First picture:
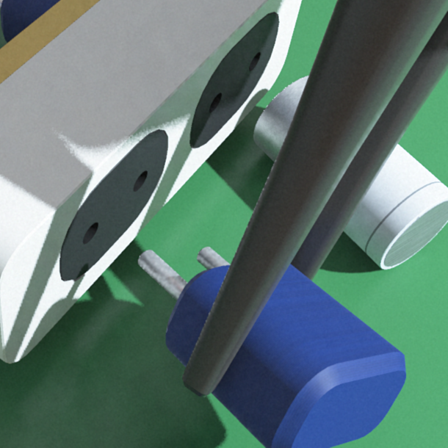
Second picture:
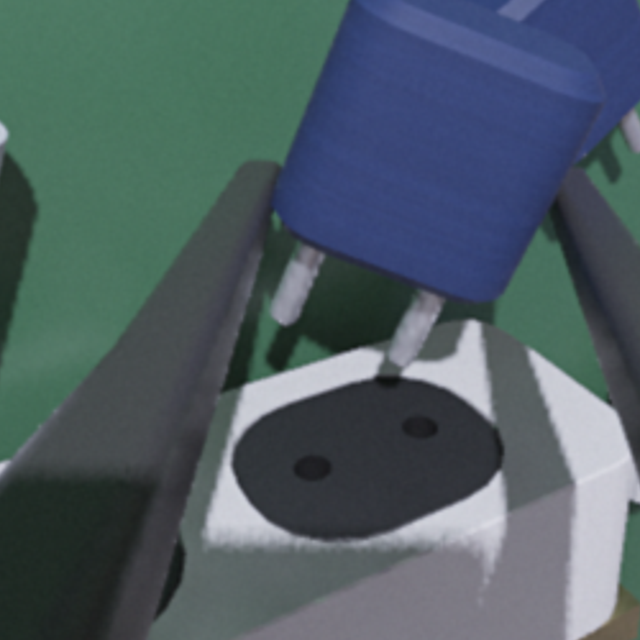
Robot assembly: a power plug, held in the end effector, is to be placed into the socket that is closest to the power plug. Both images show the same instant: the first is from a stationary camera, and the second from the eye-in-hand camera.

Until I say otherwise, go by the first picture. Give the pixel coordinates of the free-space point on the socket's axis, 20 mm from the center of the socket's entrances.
(188, 252)
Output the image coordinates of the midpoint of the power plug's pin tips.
(174, 255)
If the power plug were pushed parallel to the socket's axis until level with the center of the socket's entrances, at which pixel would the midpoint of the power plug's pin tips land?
(118, 219)
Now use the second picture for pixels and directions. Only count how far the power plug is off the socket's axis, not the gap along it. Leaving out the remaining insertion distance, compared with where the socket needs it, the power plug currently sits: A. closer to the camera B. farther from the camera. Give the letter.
B
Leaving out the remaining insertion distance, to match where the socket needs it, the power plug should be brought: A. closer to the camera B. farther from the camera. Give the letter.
A
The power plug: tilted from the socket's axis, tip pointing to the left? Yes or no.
Yes
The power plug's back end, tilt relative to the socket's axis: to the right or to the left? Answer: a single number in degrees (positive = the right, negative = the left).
21
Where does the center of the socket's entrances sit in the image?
(367, 446)
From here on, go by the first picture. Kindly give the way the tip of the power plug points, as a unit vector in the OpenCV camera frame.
[-0.55, -0.49, 0.67]
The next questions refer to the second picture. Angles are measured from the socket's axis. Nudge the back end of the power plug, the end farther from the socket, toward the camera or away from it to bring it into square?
Away from it
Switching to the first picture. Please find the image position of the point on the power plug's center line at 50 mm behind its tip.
(338, 401)
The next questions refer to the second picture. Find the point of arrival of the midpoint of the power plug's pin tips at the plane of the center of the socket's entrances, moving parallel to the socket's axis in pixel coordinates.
(340, 426)
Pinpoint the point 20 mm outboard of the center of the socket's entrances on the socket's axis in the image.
(369, 332)
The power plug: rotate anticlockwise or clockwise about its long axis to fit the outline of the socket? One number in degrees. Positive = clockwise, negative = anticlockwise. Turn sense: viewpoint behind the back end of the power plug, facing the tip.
-33
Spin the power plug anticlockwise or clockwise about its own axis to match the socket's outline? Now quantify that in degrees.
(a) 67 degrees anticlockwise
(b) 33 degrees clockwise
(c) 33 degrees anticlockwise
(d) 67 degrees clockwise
c
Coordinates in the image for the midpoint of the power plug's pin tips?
(340, 338)
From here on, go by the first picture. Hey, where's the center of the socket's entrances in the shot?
(116, 206)
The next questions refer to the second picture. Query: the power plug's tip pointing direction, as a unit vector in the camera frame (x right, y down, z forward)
[-0.36, 0.86, 0.35]
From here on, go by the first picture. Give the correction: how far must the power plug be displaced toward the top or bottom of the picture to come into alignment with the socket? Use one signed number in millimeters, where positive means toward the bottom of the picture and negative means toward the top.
-2.2 mm
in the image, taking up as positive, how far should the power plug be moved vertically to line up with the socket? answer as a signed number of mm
+2.2 mm
